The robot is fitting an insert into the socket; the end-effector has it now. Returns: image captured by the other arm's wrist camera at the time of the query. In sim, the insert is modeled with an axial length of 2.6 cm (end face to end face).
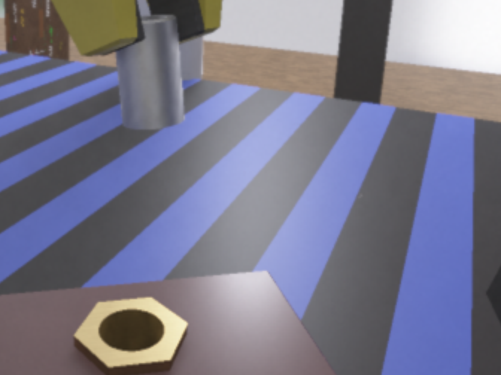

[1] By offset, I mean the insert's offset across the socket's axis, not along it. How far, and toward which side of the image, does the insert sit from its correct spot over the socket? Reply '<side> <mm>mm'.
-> right 4.8mm
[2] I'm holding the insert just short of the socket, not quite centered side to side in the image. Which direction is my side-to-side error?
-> Rightward.
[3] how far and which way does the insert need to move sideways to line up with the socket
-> 4.8 mm left
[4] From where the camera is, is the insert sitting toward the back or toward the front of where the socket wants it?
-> back
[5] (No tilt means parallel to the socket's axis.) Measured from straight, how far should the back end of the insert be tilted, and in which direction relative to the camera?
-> 4°, toward the camera
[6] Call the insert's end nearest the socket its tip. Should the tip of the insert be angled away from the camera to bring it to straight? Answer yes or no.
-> yes
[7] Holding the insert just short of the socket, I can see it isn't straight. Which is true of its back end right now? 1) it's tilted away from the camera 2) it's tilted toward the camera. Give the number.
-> 1
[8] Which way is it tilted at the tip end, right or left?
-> right
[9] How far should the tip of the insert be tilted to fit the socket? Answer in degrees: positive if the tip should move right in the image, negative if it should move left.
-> -6°
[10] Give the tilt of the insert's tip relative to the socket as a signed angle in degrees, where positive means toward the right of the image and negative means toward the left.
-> +6°
